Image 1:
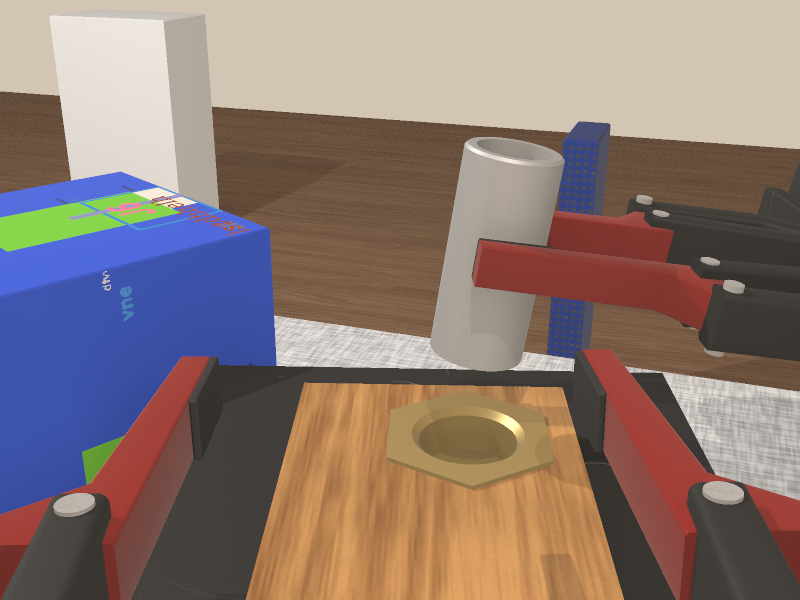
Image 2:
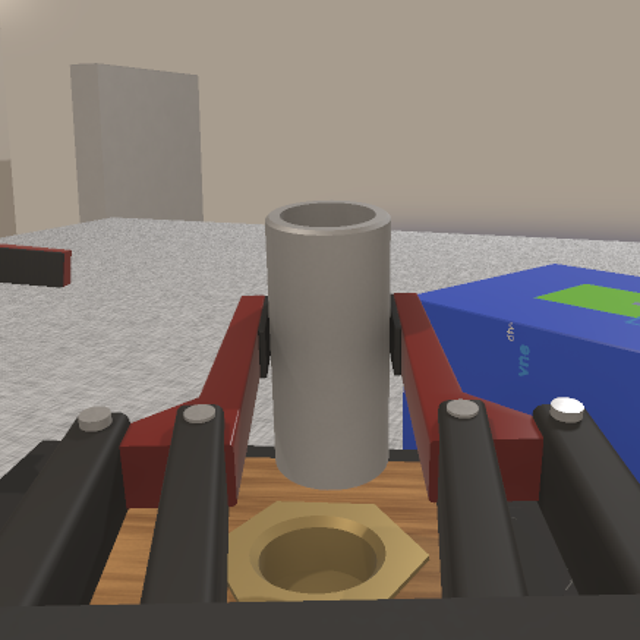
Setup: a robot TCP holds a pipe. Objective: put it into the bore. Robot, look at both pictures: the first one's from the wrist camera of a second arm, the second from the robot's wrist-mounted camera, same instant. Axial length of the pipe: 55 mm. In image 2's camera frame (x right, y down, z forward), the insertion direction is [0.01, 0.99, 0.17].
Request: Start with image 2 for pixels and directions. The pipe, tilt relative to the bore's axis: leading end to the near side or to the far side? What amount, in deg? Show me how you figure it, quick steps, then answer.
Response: If it were straight, the pipe would be seen about 65° from end-on
It's seen about 57° from end-on
Its top leans 65 - 57 = 8° to the near side, so its leading end points to the far side
Answer: 8° to the far side
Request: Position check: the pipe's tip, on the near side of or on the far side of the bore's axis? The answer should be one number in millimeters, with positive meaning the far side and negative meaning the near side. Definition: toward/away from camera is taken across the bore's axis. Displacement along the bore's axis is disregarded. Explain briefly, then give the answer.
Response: Image 2: leading end at (332, 455), bore at (317, 551)
Image 1: leading end at (475, 349), bore at (468, 433)
Let g be the gap along the axis, d the offset away from image 2's camera, and s the offset to the right in image 2
s ≈ 3.4 mm
In image 2 it looks 19.5 mm out along the axis: 0.85 g + 0.53 d - 0.01 s = 19.5
In image 1 it looks 1.1 mm across the axis (right is positive): -0.99 d - 0.15 s = 1.1
Solving: g = 24.0 mm, d = -1.6 mm
Answer: -1.6
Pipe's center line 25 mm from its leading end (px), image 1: (492, 263)
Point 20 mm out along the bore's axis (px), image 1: (470, 368)
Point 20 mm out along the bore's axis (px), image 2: (316, 469)
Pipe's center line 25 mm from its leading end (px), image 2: (330, 352)
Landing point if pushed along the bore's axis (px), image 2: (332, 555)
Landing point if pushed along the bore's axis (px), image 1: (472, 427)
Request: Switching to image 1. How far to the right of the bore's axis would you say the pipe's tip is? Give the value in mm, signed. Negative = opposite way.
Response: 1.1
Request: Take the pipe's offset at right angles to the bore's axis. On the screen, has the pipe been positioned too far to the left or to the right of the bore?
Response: It has been positioned too far to the right.
